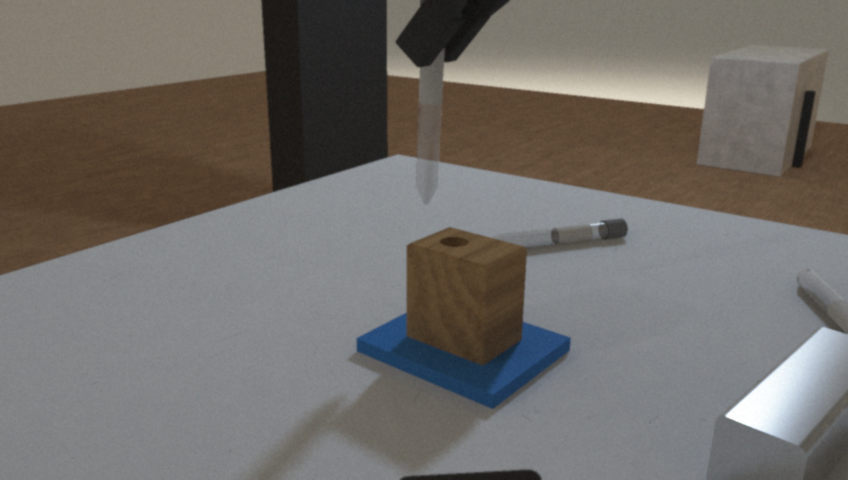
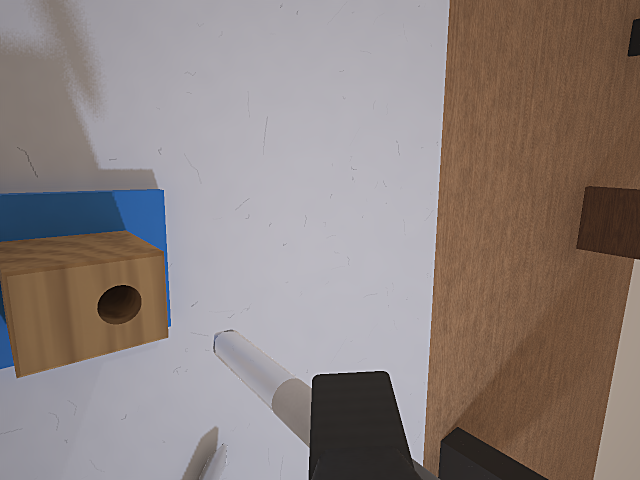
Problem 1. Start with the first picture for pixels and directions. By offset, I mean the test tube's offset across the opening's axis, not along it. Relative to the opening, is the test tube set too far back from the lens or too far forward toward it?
Too far back from the lens, 26 mm.
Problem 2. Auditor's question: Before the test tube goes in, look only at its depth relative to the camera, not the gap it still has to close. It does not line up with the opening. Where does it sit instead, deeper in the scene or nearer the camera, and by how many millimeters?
Deeper in the scene, 26 mm
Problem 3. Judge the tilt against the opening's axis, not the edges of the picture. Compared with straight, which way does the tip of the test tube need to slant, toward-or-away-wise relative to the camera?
Toward the camera
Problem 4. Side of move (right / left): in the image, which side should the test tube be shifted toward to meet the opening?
Right
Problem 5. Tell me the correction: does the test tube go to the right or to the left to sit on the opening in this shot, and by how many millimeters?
To the right, 12 millimeters
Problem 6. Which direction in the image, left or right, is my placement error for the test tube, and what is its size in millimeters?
Left, 12 mm
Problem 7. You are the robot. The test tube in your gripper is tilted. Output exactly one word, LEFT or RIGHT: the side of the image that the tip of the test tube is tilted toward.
LEFT
